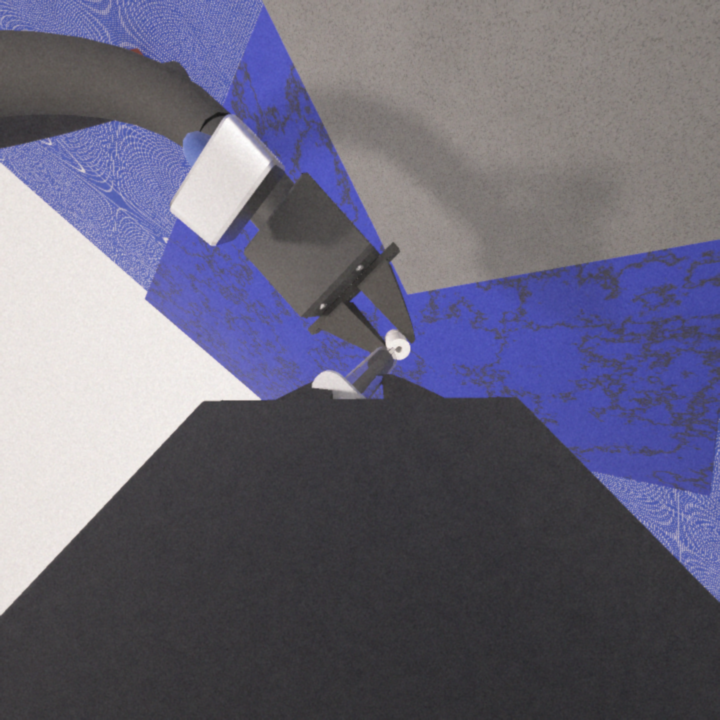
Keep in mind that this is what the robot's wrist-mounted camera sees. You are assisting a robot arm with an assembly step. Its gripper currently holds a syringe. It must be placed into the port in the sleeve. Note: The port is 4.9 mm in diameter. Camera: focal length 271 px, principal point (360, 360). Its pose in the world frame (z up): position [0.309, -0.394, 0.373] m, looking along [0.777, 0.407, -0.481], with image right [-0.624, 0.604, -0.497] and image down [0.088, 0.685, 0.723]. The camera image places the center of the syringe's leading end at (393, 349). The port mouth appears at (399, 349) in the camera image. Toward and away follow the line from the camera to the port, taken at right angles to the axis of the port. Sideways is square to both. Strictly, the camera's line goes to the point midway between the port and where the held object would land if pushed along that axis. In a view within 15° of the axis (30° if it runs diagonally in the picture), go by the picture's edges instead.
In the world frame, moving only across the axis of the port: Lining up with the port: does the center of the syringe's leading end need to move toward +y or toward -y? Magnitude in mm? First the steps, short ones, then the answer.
Move to the right ≈ 3.5 mm, along [-0.72, 0.27, -0.64]
Move away from the viewer ≈ 6.7 mm, along [0.12, 0.96, 0.26]
y: 3.5 × 0.27 + 6.7 × 0.96 = 7.4 mm
Final answer: +y, 7.4 mm
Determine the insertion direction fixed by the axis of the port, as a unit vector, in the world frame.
[0.69, 0.11, -0.72]
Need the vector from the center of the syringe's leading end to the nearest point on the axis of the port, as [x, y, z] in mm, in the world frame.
[-1.6, 7.3, -0.4]
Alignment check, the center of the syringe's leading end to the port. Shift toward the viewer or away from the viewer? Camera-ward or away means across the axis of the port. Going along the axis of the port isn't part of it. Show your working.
Tip at (393, 349), port at (399, 349)
Gap along the axis ≈ 13.1 mm
Pushed straight in, it lands at (390, 342)
Its miss has a component of 9.7 px toward the viewer
Scale that way ≈ 1.44 px/mm
Offset = 9.7 / 1.44 = 6.7 mm
Final answer: Away
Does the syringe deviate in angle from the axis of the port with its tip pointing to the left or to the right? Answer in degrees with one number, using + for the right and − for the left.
18
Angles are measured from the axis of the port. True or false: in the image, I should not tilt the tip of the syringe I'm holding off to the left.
False
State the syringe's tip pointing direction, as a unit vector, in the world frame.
[0.44, 0.36, -0.82]
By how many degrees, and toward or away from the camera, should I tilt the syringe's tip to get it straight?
11 degrees, toward the camera.
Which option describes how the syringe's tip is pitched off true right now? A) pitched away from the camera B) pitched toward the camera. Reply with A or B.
A
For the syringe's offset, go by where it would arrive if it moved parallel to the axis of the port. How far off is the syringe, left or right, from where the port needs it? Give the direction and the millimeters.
3.5 mm left
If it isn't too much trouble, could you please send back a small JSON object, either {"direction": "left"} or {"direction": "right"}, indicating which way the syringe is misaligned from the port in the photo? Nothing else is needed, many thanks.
{"direction": "left"}
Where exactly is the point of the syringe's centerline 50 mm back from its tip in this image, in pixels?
(364, 380)
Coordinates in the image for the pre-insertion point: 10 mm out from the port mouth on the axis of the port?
(401, 355)
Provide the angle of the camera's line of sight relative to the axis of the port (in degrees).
22°
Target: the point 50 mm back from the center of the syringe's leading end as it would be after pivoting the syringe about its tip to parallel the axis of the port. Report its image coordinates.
(406, 390)
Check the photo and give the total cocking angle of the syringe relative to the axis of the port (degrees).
21°
